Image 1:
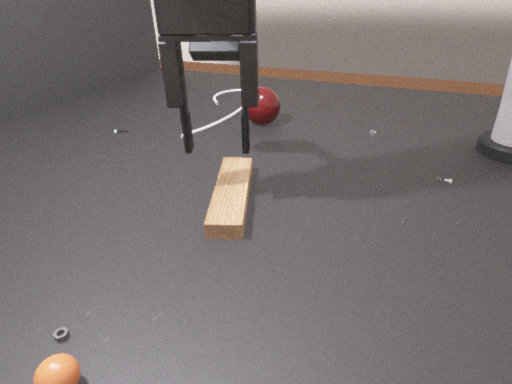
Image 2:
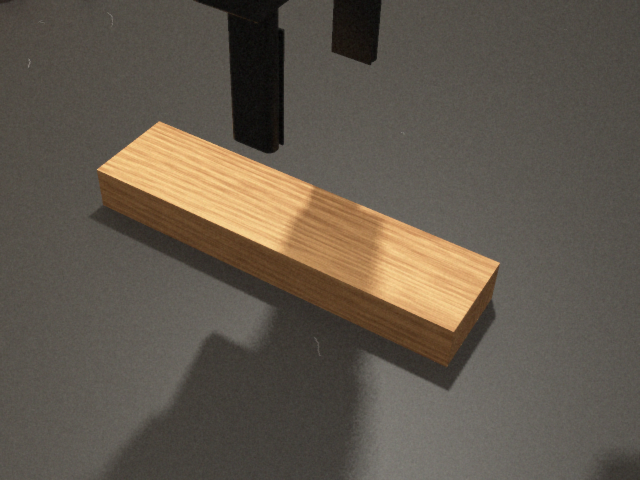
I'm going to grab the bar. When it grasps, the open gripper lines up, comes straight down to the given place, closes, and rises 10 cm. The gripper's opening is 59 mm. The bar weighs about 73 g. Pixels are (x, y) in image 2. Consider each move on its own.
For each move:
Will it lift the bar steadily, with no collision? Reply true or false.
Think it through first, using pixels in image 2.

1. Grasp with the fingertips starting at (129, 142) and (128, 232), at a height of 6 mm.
Way in: clear.
The fingers overlap it by 13 mm from their tips.
They meet a corner or a slope.
That's too steep for friction to hold.
Answer: false

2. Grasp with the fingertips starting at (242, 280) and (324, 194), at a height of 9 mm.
Way in: clear.
The fingers overlap it by 10 mm from their tips.
Width at the pads: 39 mm
Once gripped, the pads press on it head-on.
Weight: about 73 g
Center of mass: (288, 232), 1 mm horizontally from the middle of where it's gripped
The pads can hold that.
Answer: true

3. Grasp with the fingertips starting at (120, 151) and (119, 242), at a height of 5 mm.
Way in: clear.
The fingers overlap it by 14 mm from their tips.
They meet a corner or a slope.
That's too steep for friction to hold.
Answer: false

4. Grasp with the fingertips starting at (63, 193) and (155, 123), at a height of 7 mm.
Way in: clear.
Between the pads: nothing. They close 4 mm to the side of it.
Answer: false

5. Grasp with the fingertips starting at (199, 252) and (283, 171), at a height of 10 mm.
Way in: clear.
The fingers overlap it by 9 mm from their tips.
Width at the pads: 39 mm
Once gripped, the pads press on it head-on.
Weight: about 73 g
Center of mass: (288, 232), 22 mm horizontally from the middle of where it's gripped
The pads can hold that.
Answer: true
